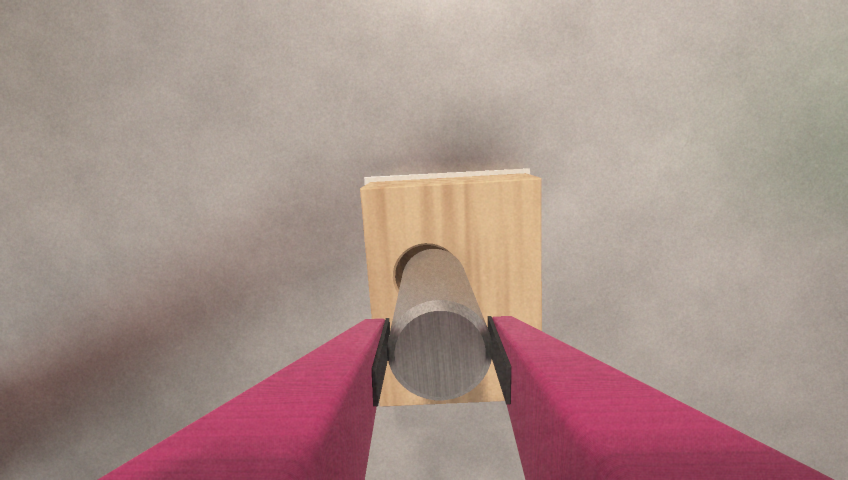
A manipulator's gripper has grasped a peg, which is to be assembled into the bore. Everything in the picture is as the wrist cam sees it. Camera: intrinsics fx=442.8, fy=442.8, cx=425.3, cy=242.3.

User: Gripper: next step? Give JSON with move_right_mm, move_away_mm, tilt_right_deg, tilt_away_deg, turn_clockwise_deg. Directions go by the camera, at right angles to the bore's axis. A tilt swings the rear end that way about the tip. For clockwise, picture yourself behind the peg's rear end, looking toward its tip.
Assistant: {"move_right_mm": -2.9, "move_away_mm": 0.2, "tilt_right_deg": -1, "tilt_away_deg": 3, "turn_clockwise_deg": 0}

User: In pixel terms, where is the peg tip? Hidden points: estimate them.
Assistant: x=433, y=279

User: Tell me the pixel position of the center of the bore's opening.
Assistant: x=426, y=276

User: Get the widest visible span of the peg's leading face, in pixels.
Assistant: 54 px

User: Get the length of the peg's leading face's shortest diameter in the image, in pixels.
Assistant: 52 px

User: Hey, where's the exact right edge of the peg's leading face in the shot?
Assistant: x=460, y=279

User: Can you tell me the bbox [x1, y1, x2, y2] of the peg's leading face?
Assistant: [407, 252, 460, 305]

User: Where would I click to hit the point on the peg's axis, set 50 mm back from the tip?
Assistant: x=437, y=319

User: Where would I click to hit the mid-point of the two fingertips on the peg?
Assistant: x=438, y=331

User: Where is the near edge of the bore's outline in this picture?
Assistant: x=426, y=245

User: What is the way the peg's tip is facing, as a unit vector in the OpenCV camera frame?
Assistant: [0.00, -0.16, 0.99]

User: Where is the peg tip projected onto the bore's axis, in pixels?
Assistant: x=426, y=279

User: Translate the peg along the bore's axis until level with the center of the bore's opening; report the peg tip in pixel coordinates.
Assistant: x=433, y=276
